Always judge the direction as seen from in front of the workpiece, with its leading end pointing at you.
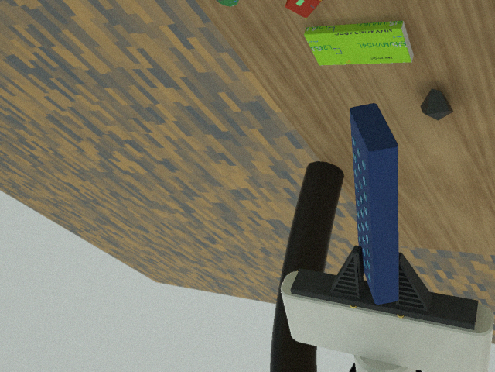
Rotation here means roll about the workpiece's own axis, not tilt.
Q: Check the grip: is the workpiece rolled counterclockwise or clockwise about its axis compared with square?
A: counterclockwise
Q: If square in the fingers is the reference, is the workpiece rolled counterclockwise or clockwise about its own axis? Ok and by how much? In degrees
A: 28° counterclockwise
